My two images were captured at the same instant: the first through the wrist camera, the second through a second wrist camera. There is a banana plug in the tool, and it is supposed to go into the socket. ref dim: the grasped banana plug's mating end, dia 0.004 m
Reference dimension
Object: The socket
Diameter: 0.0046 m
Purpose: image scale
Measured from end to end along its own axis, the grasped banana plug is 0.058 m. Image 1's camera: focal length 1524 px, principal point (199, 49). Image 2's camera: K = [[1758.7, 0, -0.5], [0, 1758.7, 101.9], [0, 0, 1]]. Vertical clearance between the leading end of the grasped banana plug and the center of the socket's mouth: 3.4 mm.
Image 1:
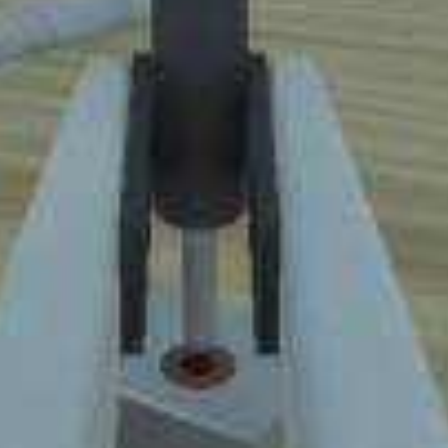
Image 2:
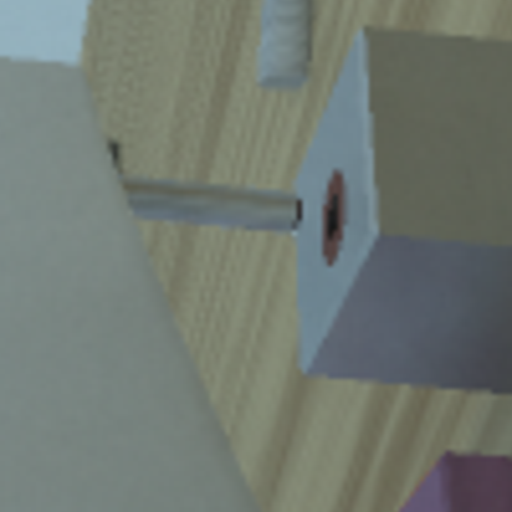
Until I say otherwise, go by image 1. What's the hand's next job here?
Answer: It's lined up and straight, so push it straight in.
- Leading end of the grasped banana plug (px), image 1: (199, 340)
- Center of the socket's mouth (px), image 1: (198, 365)
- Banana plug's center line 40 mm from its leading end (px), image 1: (199, 27)
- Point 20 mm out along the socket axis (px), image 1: (198, 218)
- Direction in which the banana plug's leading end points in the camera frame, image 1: [0.00, 0.91, 0.41]
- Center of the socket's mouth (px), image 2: (333, 217)
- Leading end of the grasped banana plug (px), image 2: (298, 213)
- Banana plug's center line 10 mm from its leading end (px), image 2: (195, 203)
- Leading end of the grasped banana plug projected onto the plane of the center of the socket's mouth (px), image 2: (333, 216)
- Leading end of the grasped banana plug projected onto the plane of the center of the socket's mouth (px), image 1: (199, 365)
